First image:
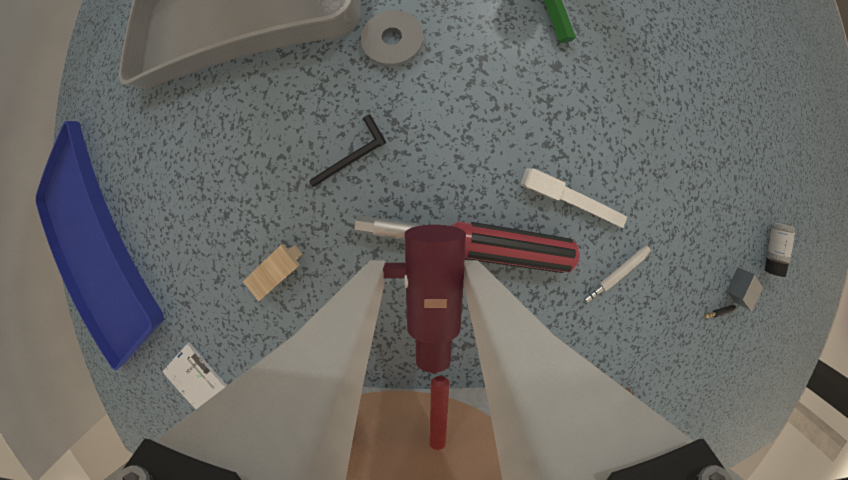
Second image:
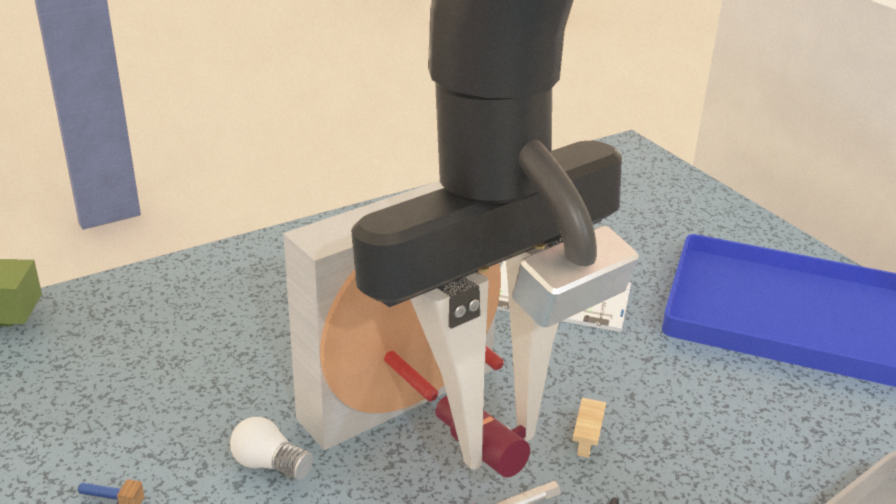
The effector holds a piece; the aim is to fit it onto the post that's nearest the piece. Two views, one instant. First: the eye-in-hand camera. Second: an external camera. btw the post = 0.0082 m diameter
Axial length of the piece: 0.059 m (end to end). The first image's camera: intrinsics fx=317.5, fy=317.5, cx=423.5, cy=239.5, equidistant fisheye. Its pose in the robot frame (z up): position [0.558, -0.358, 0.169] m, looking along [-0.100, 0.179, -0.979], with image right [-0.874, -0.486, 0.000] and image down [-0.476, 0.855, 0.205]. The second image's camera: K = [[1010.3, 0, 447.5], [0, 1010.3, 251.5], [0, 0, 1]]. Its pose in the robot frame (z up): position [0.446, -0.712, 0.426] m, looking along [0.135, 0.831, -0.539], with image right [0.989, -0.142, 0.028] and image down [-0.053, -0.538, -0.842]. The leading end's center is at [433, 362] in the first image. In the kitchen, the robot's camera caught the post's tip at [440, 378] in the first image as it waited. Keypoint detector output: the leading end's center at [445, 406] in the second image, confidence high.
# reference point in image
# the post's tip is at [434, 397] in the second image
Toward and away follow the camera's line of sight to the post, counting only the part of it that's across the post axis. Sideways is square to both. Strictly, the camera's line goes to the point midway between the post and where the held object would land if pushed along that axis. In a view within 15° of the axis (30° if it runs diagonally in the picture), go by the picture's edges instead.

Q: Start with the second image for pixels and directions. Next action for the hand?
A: Swing the piece's tail end 4° toward the bottom of the picture and 5° to the far side, pivoting on its leading end. Shift the piece 5 mm to the near side. Then push it straight on.
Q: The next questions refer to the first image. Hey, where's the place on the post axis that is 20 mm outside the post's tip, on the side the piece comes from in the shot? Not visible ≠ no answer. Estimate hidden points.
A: [441, 339]
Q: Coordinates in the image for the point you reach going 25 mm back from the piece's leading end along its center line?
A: [434, 313]
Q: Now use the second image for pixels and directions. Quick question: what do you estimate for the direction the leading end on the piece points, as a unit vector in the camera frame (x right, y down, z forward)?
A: [-0.60, -0.35, 0.72]
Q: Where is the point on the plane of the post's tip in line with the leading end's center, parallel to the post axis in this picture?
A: [438, 400]
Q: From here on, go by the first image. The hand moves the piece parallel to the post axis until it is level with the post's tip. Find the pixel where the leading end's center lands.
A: [432, 373]
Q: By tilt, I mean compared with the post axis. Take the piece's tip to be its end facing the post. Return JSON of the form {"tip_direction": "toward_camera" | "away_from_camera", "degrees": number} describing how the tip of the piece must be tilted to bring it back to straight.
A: {"tip_direction": "toward_camera", "degrees": 6}
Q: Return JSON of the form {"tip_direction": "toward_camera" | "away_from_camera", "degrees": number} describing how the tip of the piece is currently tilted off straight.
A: {"tip_direction": "away_from_camera", "degrees": 6}
